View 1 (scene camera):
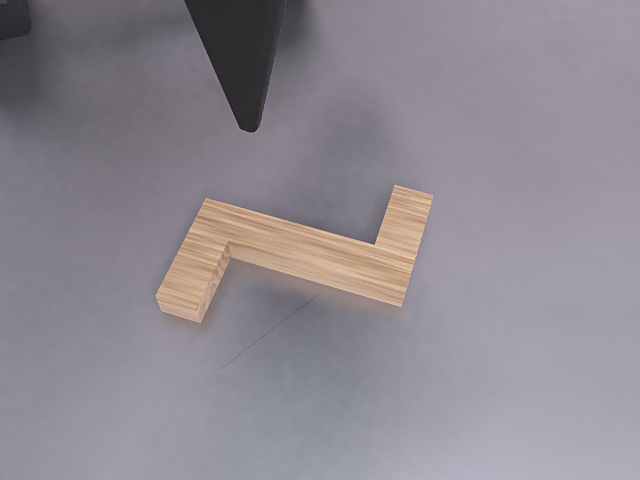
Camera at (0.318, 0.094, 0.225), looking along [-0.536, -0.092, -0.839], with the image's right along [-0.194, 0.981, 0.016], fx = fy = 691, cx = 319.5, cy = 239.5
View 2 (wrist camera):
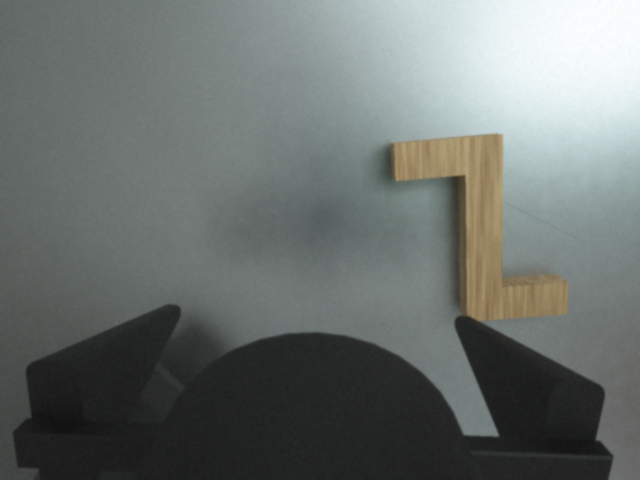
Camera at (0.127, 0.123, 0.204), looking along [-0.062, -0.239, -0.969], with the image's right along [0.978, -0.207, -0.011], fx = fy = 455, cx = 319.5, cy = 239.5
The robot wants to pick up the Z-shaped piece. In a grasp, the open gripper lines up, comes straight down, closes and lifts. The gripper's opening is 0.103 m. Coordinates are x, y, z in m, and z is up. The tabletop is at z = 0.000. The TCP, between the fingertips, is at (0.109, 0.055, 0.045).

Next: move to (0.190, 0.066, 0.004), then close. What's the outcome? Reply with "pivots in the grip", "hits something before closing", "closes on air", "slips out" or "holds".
holds

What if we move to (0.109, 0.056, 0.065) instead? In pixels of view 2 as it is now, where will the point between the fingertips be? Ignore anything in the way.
(316, 339)

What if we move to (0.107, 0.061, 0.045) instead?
(307, 301)

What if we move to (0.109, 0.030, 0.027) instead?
(330, 351)

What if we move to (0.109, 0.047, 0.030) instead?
(322, 320)
